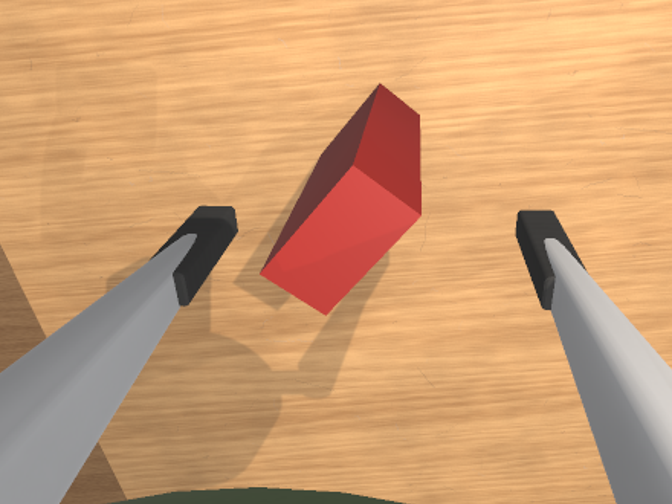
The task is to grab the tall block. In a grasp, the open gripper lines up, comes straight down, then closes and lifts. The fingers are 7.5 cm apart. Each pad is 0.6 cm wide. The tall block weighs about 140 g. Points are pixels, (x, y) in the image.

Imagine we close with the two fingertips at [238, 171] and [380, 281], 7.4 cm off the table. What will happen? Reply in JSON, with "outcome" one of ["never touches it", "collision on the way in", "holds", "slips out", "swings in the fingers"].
{"outcome": "holds"}
